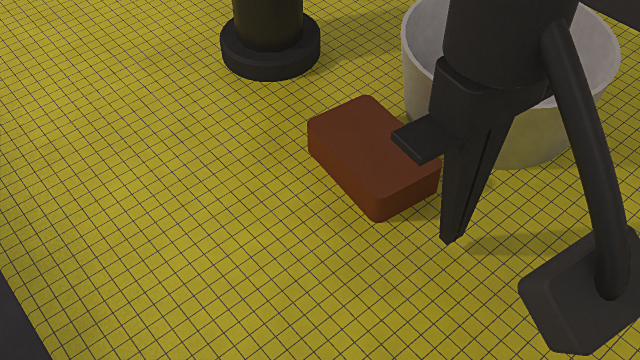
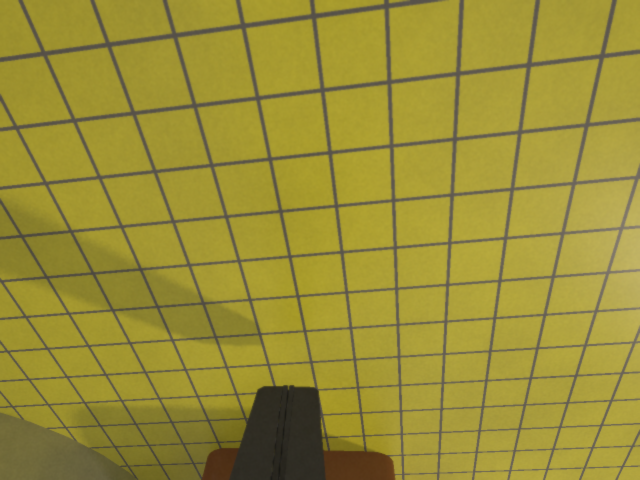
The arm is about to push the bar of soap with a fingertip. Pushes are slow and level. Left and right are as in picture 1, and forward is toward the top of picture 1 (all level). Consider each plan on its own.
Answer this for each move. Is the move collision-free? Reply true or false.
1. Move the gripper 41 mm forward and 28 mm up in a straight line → true
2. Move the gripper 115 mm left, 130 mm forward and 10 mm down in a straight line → false
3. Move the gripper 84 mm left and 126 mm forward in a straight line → false
